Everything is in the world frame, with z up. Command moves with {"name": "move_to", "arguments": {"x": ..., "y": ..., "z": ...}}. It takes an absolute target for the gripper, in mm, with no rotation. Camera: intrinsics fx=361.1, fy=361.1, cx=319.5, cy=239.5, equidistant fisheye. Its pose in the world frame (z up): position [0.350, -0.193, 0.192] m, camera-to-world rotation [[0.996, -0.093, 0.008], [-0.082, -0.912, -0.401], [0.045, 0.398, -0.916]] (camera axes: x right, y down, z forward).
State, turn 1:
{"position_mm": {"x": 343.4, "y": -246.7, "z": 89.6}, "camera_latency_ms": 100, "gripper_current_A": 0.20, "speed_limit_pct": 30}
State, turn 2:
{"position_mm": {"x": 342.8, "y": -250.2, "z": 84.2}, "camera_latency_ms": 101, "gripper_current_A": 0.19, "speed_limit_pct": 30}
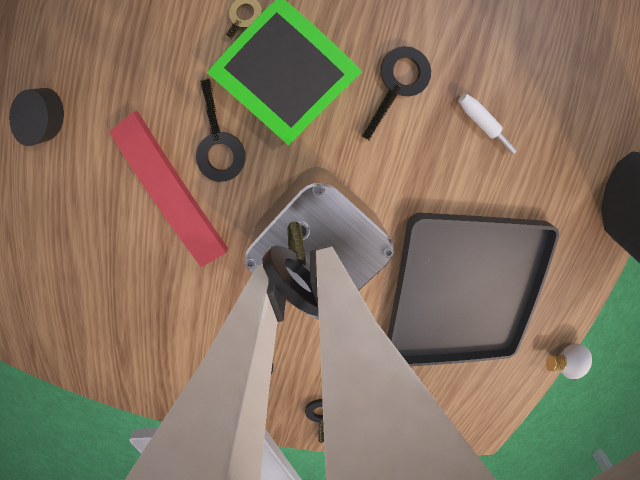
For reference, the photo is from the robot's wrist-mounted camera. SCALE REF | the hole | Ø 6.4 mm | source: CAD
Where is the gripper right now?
{"x": 342.8, "y": -250.2, "z": 84.2}

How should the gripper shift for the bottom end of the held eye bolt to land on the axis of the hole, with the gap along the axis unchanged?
{"name": "move_to", "arguments": {"x": 344.3, "y": -257.2, "z": 84.2}}
